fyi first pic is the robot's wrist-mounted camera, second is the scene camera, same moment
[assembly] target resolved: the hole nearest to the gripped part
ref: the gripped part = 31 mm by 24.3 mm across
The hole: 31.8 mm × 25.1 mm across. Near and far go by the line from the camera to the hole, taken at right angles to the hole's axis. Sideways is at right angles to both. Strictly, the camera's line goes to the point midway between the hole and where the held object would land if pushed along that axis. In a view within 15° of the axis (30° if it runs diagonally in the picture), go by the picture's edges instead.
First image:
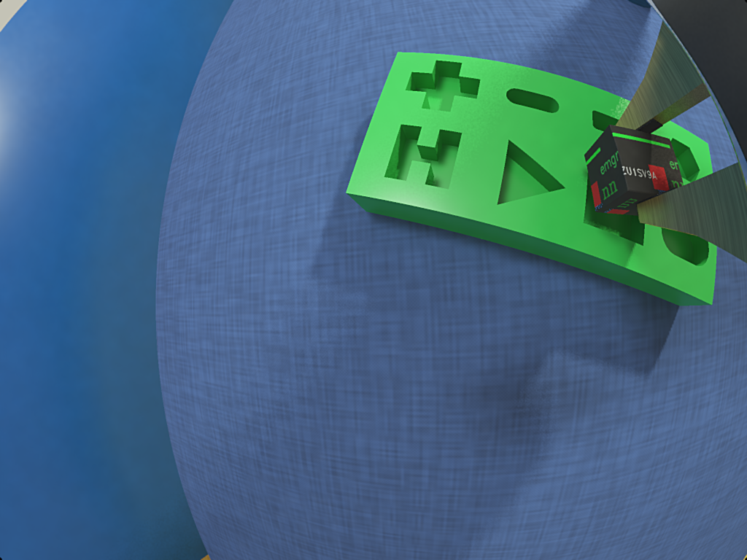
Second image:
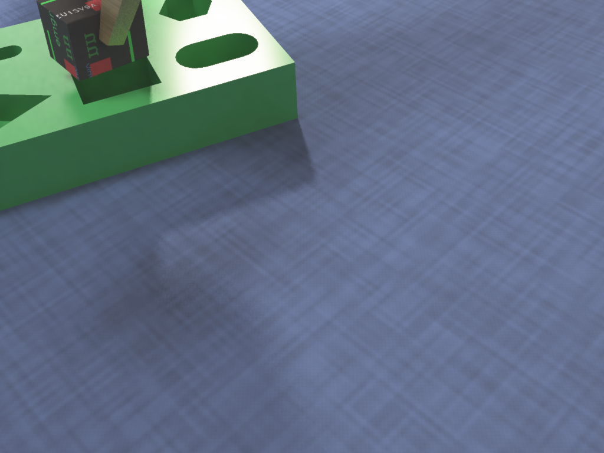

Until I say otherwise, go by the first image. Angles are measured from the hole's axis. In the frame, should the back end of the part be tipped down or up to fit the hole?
up
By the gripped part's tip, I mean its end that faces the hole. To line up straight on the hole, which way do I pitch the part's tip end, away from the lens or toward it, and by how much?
Away from the lens, 3°
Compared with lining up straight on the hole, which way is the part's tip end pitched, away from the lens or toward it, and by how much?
Toward the lens, 3°
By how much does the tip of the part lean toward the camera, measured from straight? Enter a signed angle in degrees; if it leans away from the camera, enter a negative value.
3°
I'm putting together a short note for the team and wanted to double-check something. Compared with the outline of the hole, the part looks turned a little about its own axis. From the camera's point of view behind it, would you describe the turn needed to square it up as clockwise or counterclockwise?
Clockwise
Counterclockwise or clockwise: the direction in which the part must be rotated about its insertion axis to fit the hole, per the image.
clockwise
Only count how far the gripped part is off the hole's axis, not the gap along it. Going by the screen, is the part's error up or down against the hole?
The error is up on the screen.
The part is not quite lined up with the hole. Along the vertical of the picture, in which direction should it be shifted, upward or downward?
Downward
